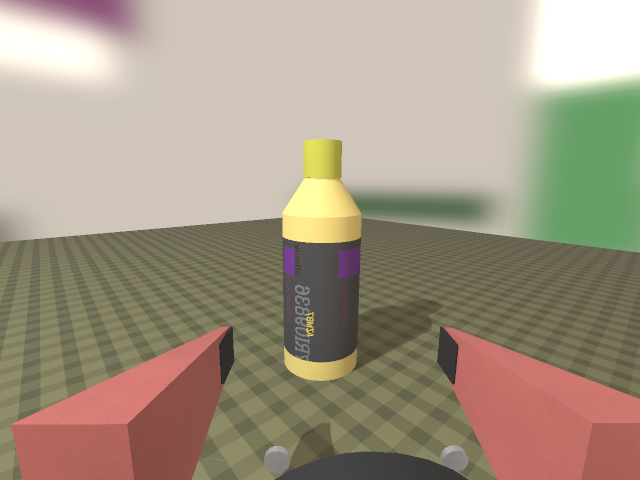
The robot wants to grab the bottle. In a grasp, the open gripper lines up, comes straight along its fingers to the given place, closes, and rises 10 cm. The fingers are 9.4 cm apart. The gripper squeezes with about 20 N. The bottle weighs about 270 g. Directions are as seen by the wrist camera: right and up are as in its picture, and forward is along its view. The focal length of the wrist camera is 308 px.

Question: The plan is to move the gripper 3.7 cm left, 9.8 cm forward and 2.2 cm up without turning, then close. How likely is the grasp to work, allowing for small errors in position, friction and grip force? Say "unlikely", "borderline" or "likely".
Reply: unlikely

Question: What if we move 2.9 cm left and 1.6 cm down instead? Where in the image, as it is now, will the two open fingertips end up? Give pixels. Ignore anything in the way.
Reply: (169, 378) and (375, 378)

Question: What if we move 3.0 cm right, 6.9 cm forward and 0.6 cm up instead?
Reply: (306, 300) and (443, 301)
